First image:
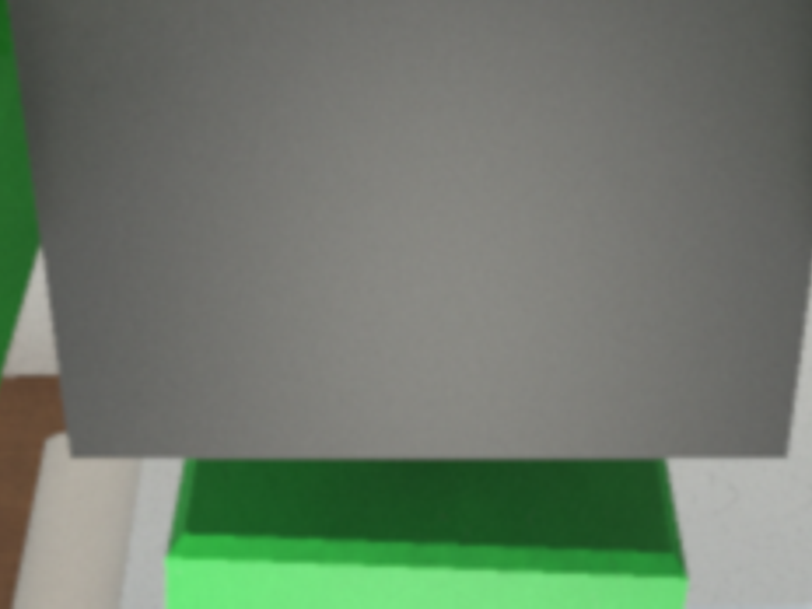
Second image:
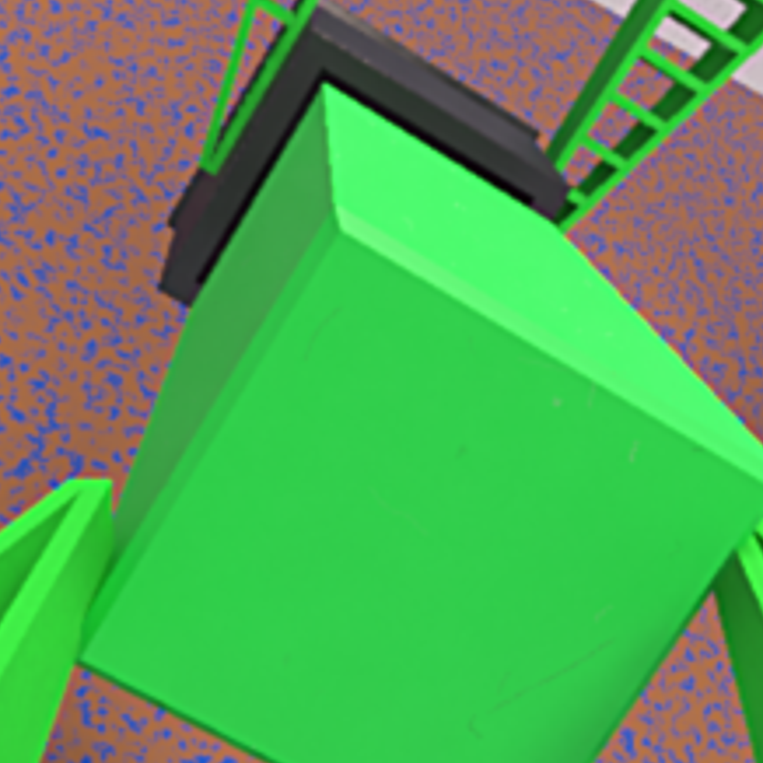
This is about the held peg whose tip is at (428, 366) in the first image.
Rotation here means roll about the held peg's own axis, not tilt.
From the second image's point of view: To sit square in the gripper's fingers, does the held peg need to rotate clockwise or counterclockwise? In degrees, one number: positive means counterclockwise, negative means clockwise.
29
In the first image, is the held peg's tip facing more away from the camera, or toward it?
toward
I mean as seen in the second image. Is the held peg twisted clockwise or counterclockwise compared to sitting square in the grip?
clockwise
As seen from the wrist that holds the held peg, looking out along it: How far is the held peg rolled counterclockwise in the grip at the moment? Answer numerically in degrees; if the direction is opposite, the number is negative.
-29
